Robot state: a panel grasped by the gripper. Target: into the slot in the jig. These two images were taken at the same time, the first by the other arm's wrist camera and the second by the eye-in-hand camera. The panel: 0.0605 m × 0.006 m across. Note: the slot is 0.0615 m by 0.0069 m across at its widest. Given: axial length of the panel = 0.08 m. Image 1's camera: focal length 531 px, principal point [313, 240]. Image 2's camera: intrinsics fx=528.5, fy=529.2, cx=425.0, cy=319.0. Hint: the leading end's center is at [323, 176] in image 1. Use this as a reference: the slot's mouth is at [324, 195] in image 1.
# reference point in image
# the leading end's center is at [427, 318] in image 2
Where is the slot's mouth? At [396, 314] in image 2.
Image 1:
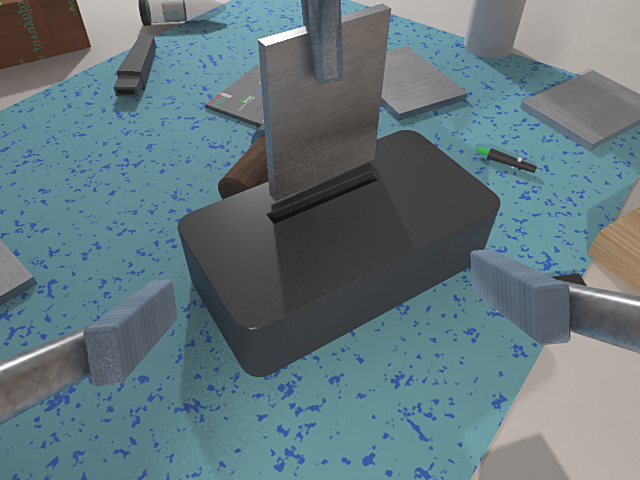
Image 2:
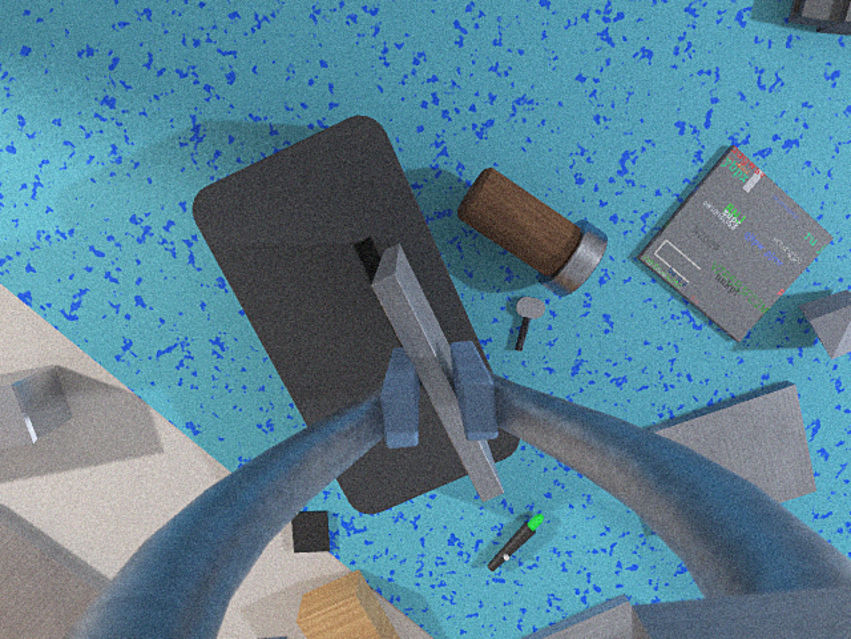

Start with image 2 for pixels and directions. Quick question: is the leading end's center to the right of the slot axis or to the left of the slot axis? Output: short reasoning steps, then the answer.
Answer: Leading end at [427, 318], slot at [396, 314]
Gap along the axis ≈ 2.6 mm
Pushed straight in, it lands at [427, 316]
Its miss has a component of 30.3 px to the right
Scale that way ≈ 2.59 px/mm
Offset = 30.3 / 2.59 = 11.7 mm
Answer: Right
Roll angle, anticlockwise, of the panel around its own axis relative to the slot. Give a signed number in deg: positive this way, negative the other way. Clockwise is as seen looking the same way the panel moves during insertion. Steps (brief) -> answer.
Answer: Across its leading end, its midline runs from [420, 321] to [434, 314]
Matched to the slot, that would run from [420, 321] to [434, 315]
So it's rolled about 1° anticlockwise
Answer: 1
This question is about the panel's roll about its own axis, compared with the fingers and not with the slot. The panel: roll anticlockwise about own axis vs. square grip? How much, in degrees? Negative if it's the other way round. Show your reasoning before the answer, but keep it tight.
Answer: Across its leading end, its midline runs from [420, 321] to [434, 314]
Square in the fingers, that would run from [419, 319] to [435, 317]
So it's rolled about 20° anticlockwise
Answer: 20
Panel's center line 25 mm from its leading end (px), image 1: [324, 136]
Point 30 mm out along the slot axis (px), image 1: [326, 147]
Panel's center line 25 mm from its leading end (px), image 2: [430, 334]
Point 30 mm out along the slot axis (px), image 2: [395, 333]
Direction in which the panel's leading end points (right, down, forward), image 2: [-0.04, -0.23, 0.97]
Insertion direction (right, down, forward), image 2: [-0.04, -0.23, 0.97]
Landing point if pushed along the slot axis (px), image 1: [323, 180]
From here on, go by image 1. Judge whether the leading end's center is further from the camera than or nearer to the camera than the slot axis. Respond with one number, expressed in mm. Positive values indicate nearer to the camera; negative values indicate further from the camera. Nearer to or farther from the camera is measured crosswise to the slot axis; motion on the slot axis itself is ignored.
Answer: -11.7
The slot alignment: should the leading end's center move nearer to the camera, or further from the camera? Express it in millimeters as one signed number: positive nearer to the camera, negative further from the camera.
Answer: 11.7
